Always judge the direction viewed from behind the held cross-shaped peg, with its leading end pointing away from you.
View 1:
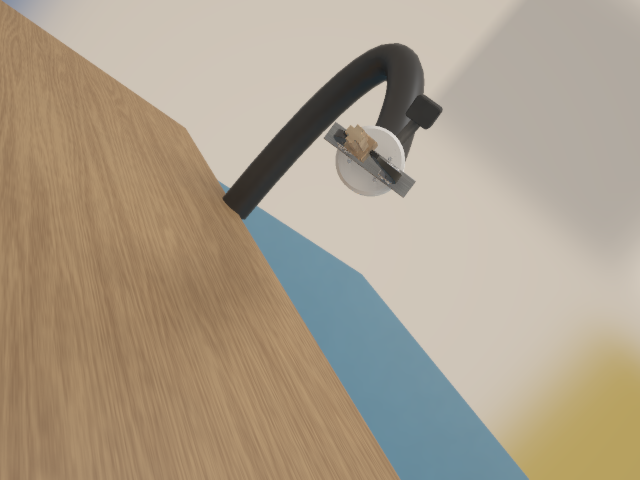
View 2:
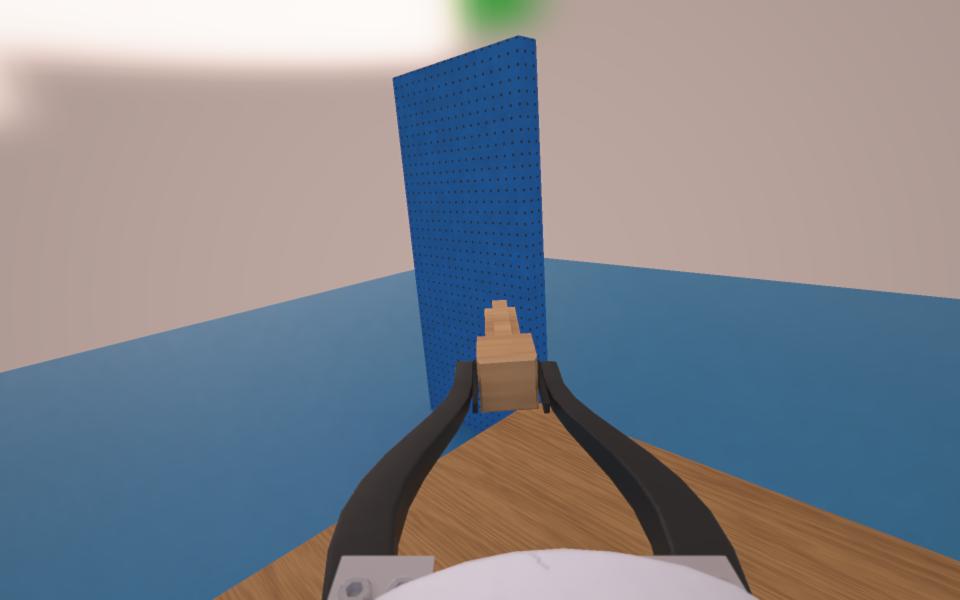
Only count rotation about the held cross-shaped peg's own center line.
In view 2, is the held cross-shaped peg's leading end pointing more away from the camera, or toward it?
Away
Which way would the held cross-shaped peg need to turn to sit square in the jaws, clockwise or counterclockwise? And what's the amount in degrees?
Clockwise, 4°
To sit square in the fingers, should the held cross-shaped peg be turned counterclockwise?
No
